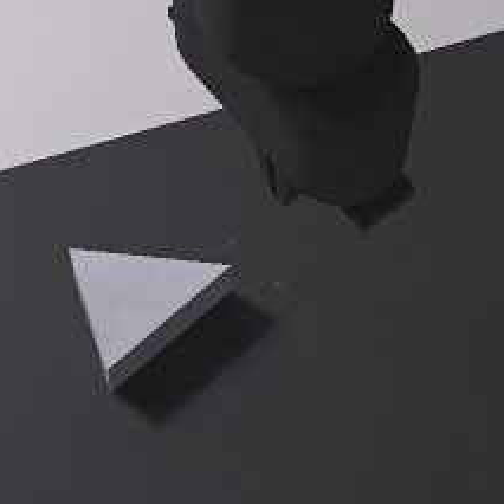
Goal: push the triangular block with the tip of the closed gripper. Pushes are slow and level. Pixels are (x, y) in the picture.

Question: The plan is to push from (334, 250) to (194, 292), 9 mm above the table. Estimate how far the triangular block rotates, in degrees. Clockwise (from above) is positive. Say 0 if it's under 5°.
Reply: 0

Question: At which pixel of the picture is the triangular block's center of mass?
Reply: (137, 306)

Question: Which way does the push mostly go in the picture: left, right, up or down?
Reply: left
